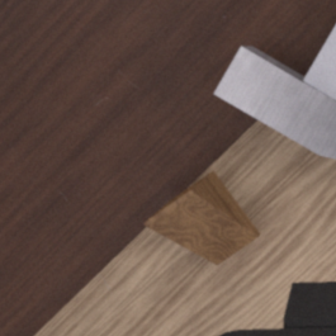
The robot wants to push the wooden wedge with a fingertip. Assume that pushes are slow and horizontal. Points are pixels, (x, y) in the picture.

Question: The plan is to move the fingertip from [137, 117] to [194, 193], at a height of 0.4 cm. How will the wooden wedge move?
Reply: It slides along with almost no turn.
